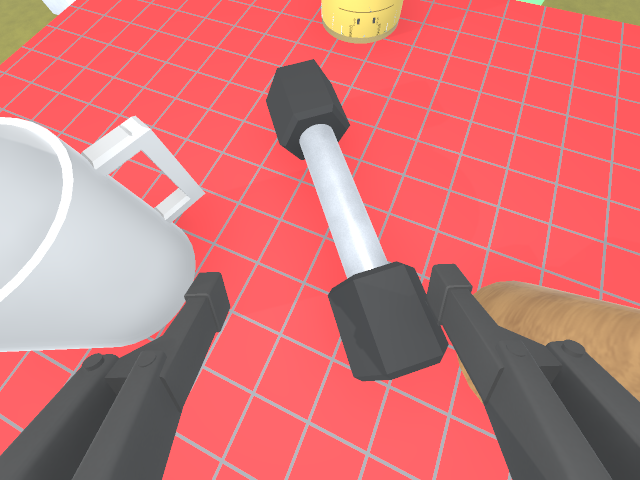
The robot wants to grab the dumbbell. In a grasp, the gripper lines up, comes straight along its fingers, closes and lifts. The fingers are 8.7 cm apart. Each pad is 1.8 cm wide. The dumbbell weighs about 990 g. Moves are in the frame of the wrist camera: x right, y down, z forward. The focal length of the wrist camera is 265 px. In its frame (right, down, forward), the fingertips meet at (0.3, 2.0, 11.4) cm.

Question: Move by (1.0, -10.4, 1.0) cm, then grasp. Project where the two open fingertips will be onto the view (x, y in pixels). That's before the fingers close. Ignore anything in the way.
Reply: (256, 67) and (441, 57)

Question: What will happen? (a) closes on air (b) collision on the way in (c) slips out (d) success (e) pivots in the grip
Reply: a
